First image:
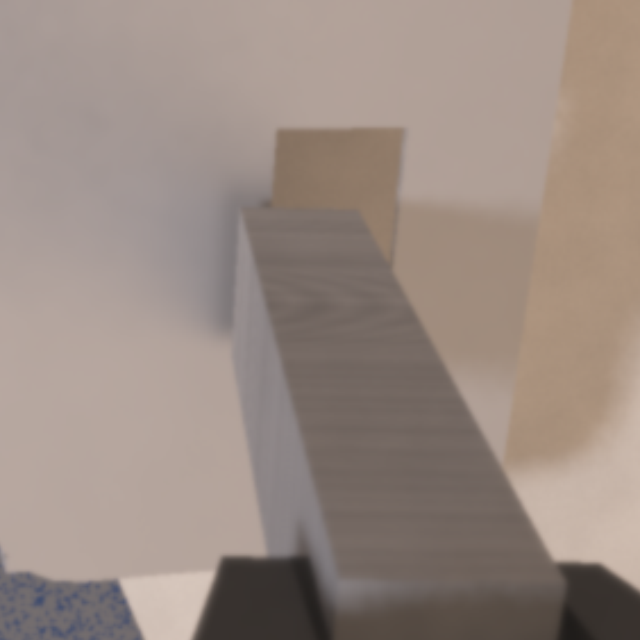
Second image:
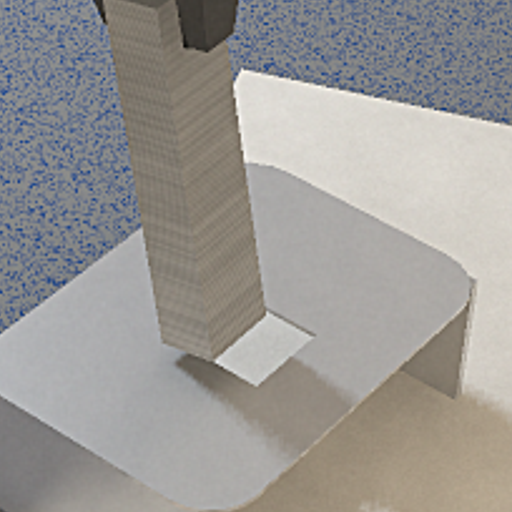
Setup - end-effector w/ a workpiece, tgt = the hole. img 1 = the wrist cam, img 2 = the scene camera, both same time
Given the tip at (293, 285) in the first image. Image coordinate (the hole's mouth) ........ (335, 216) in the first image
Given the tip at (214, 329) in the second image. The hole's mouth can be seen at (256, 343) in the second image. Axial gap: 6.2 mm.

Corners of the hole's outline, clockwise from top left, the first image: (276, 129), (408, 127), (389, 298), (264, 303)
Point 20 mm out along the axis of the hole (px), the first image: (383, 253)
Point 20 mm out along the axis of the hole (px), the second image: (260, 288)
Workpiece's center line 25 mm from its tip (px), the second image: (202, 253)
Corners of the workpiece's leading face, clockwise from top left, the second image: (162, 343), (215, 297), (266, 315), (212, 362)
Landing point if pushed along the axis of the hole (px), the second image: (213, 346)
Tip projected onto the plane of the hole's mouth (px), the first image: (281, 272)
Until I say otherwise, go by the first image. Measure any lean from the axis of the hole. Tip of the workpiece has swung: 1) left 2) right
2
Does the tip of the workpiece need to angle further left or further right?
Further left
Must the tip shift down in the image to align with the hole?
No
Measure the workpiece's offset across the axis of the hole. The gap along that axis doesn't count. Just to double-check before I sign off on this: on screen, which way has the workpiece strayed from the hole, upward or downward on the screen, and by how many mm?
Downward, 8 mm
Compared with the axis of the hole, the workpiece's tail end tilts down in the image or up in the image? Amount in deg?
Down, 1 degree
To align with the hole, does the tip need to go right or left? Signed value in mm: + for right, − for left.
8
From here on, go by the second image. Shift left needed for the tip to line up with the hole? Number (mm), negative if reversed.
-12
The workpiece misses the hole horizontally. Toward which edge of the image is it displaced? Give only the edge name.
left
